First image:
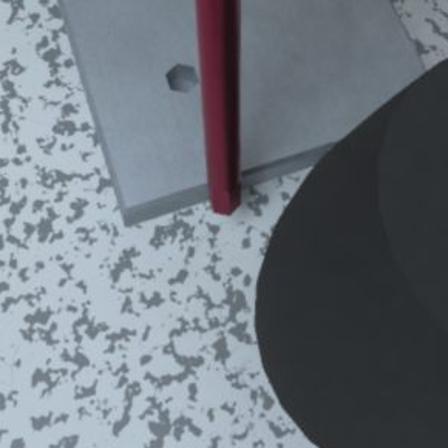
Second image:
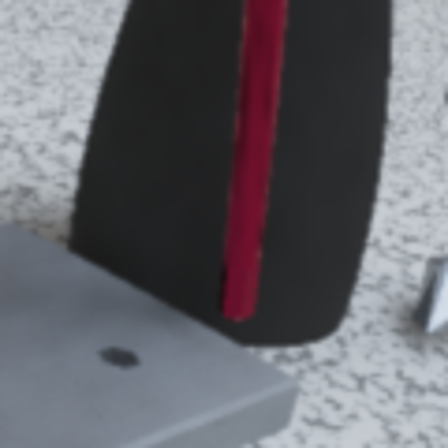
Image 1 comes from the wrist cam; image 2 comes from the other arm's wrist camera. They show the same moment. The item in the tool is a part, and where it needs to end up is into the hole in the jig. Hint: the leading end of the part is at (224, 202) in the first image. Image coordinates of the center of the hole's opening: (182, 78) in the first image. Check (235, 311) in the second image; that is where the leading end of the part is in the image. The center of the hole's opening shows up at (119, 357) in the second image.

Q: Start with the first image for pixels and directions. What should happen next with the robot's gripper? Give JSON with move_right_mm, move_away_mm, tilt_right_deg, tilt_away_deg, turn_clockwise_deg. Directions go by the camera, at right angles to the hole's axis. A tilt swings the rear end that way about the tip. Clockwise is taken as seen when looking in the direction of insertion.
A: {"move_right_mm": -10.5, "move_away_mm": 25.9, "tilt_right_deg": 5, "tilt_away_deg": -10, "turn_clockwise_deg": -3}

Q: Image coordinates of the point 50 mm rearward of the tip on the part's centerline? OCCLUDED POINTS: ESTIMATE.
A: (218, 34)

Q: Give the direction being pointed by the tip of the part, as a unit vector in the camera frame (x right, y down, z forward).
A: [0.01, 0.63, 0.78]

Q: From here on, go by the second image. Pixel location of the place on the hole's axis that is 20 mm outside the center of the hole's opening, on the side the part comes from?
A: (143, 238)

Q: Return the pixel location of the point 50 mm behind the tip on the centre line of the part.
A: (263, 33)

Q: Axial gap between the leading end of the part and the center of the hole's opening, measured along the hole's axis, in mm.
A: 2 mm

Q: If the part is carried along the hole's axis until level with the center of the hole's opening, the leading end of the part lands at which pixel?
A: (232, 323)

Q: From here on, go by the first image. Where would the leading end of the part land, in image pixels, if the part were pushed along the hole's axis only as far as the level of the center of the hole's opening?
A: (224, 206)

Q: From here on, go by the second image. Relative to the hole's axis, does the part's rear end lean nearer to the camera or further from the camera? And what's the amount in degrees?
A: Nearer, 10°

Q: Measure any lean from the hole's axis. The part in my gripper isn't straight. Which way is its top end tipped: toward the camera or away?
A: Toward the camera.
